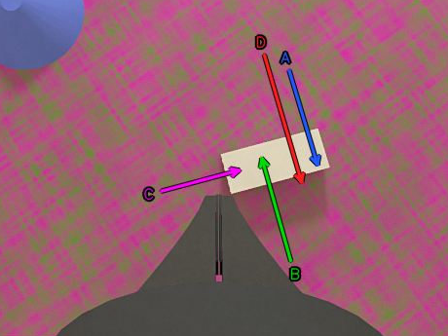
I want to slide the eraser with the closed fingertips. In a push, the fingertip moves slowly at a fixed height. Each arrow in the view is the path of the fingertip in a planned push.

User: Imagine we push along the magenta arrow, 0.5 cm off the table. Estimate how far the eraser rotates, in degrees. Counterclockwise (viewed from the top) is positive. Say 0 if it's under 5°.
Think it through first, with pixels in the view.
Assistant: The push goes from (161, 191) to (239, 170).
In the view, it goes mostly right.
The center of mass is at (273, 161).
The push's line passes through the center of mass.
Pushing right, through the center of mass, slides it with almost no turn.
Answer: 0
